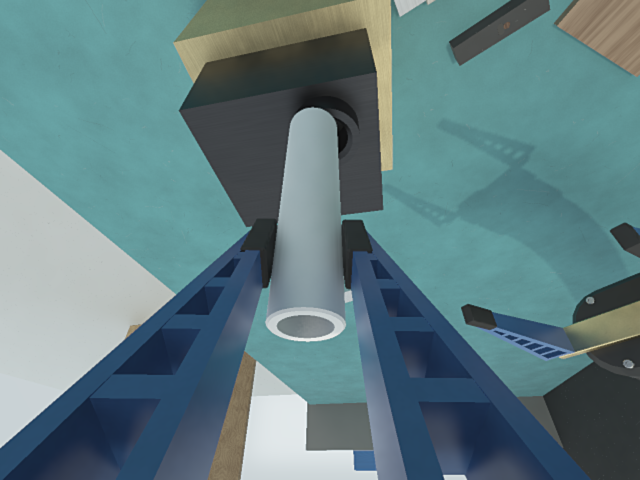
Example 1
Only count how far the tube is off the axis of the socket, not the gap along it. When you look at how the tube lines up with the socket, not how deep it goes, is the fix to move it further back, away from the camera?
Yes
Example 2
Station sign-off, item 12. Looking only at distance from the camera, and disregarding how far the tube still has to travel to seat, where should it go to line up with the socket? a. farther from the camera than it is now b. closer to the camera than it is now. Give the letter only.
a
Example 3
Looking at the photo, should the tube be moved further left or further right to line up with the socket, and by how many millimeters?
Further right, 5.1 mm
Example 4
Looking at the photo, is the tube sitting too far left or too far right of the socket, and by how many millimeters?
Too far left, 5.1 mm
